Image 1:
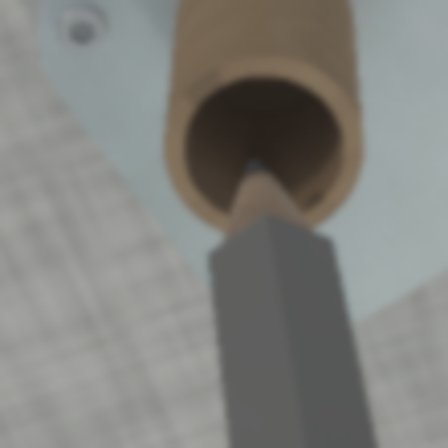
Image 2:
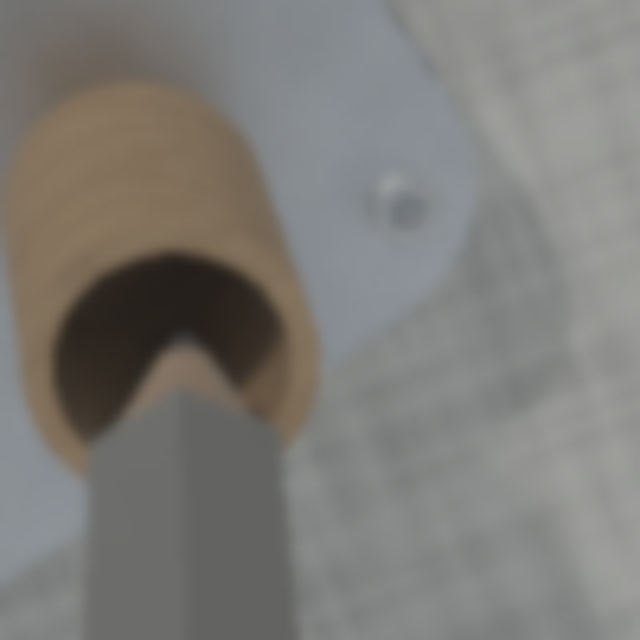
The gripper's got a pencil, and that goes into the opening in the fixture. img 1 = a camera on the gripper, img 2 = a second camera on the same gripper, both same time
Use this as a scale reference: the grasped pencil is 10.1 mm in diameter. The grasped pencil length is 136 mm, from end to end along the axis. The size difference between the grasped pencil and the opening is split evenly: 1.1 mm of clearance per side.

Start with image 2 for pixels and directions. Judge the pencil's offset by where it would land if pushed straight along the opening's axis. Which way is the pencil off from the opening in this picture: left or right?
right
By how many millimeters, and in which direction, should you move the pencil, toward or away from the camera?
1.1 mm away from the camera
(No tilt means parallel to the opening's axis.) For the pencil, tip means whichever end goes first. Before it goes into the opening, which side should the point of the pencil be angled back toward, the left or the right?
It should be angled back toward the left.
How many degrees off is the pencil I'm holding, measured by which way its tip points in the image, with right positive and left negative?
4°
